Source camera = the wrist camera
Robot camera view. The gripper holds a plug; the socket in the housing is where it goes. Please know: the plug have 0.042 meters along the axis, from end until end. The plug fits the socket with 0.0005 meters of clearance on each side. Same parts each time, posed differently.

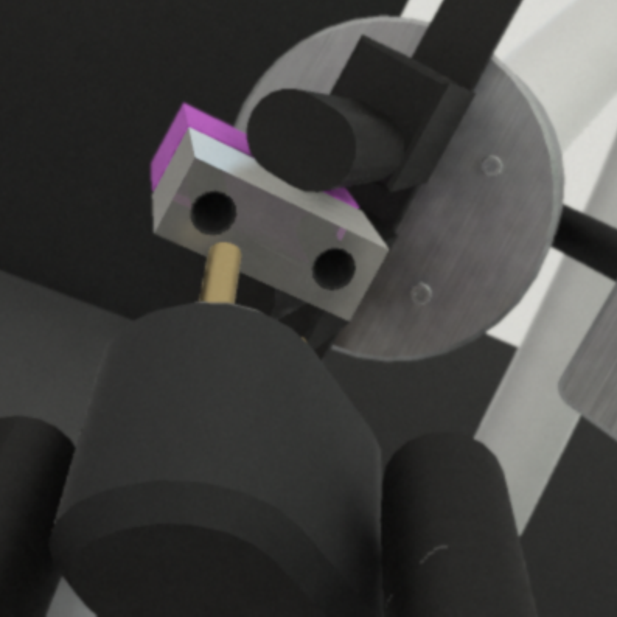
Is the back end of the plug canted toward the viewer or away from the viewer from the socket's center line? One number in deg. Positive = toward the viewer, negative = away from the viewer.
-20
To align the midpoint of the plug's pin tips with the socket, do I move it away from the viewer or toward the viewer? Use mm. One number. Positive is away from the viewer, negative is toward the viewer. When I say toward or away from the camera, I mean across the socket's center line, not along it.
-6
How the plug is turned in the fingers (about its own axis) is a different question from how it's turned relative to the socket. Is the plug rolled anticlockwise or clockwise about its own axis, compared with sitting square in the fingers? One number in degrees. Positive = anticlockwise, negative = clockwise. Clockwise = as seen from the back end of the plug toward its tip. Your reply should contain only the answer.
27
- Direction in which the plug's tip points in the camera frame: [0.03, -0.54, 0.84]

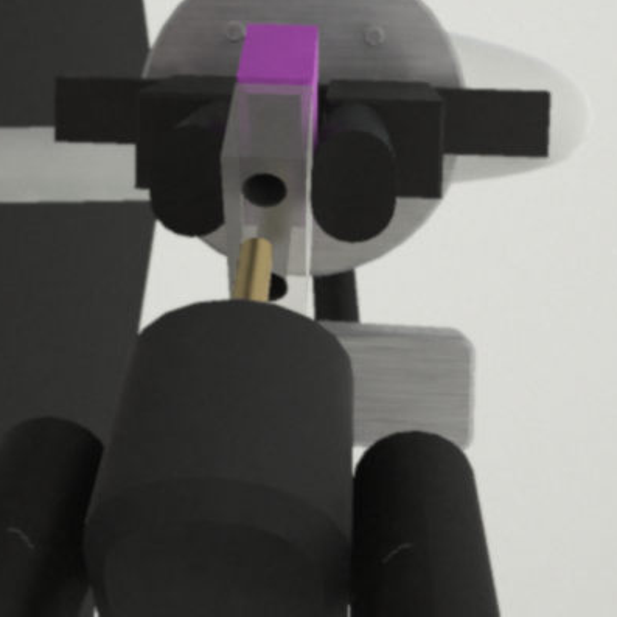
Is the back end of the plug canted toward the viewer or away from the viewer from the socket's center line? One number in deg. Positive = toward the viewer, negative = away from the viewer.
0
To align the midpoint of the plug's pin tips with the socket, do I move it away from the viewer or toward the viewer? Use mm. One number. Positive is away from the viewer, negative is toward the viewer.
0
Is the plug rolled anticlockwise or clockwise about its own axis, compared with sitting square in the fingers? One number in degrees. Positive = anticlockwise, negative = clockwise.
0
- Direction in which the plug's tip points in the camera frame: [0.03, -0.54, 0.84]

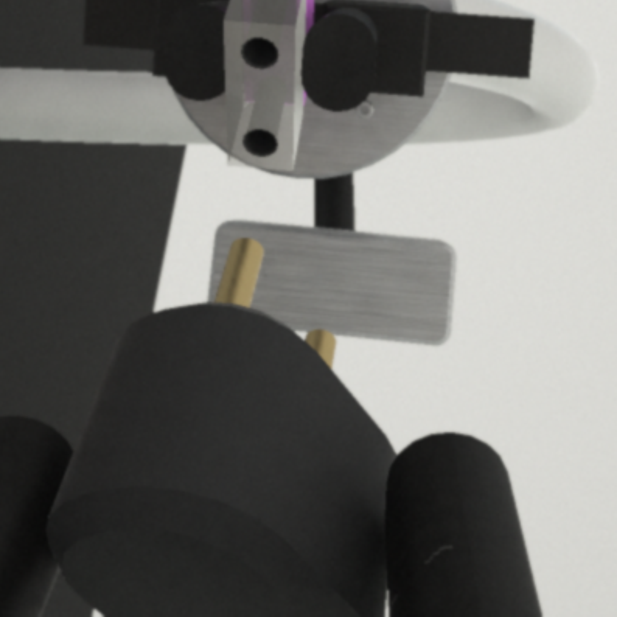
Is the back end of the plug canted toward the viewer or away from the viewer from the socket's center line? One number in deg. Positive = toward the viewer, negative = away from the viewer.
-2
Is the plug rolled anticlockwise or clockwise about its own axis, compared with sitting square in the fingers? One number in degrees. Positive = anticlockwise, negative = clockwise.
31
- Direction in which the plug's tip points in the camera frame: [0.13, -0.57, 0.81]

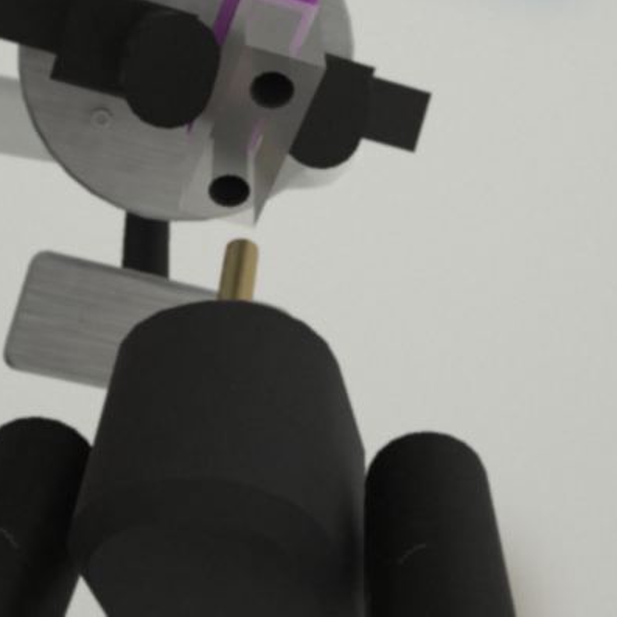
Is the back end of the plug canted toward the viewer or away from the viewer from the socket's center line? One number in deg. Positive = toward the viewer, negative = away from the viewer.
-1
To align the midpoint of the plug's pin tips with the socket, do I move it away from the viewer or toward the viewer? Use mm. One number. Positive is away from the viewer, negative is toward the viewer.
-13
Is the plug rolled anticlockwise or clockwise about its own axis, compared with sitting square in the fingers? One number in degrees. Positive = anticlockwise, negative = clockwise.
13
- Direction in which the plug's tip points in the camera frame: [0.03, -0.54, 0.84]

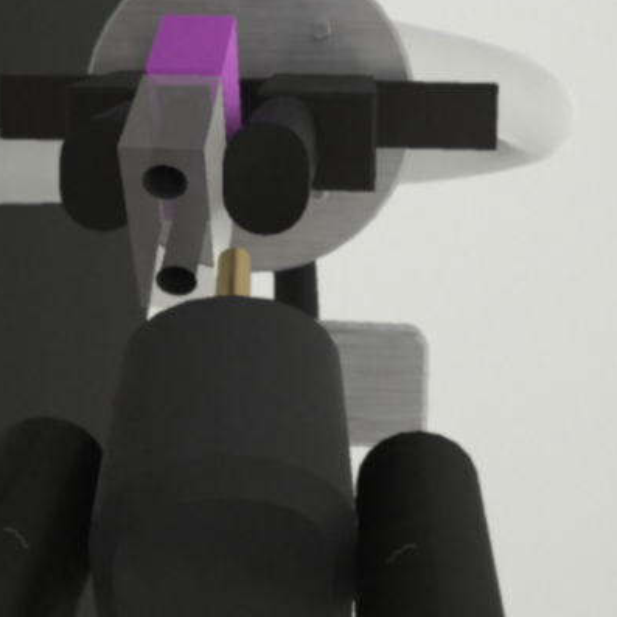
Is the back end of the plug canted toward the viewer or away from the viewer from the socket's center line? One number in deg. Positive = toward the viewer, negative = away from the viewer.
6
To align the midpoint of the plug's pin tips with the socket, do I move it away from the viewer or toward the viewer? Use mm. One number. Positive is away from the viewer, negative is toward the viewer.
-3
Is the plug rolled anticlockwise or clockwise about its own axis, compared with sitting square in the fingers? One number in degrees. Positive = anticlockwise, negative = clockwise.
-1
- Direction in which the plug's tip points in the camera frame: [-0.07, -0.47, 0.88]

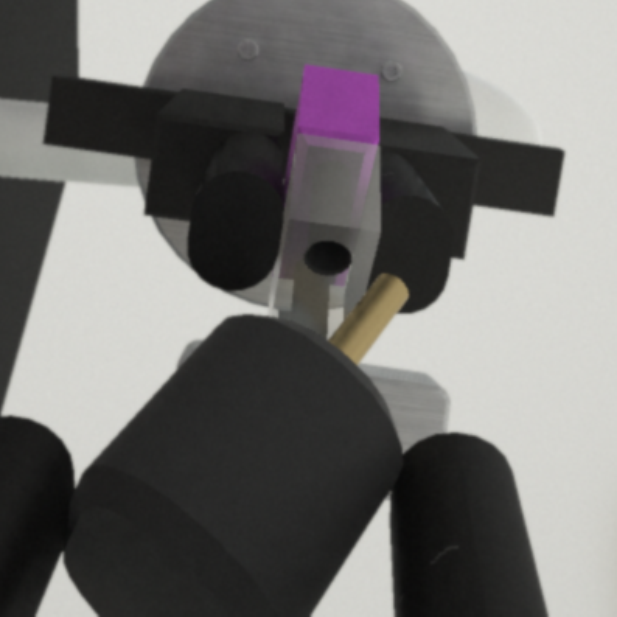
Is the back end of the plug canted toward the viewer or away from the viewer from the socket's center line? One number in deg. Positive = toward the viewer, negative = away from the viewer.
-4
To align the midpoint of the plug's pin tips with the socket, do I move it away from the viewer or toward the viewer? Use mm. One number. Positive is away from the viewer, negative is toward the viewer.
2
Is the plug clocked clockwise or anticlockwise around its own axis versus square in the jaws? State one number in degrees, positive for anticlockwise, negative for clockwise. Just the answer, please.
-21
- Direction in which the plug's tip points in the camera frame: [0.55, -0.50, 0.67]

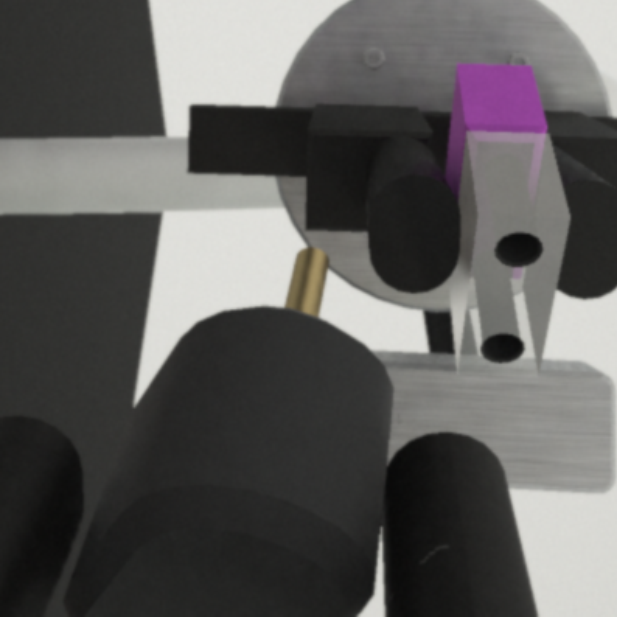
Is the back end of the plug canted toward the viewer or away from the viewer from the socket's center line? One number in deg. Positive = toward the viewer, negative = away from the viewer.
0
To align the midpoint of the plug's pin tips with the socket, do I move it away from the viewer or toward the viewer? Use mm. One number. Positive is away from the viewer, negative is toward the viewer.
3
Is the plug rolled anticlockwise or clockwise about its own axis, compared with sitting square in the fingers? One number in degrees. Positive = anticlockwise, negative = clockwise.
-26
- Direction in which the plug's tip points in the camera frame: [0.14, -0.54, 0.83]

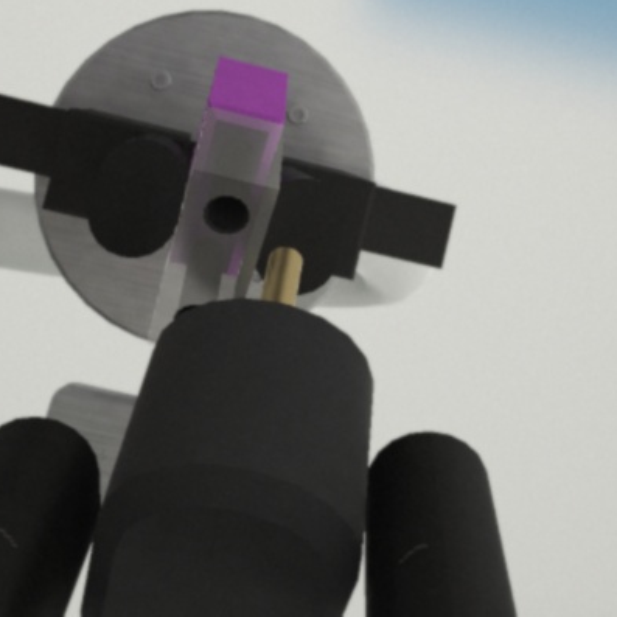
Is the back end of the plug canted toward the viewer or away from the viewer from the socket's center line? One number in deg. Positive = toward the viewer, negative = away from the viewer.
-5
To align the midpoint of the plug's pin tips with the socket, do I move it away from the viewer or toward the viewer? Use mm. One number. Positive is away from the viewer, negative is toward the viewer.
-2
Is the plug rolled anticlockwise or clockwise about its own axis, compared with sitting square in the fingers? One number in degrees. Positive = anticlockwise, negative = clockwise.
-12
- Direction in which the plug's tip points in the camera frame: [0.09, -0.49, 0.87]
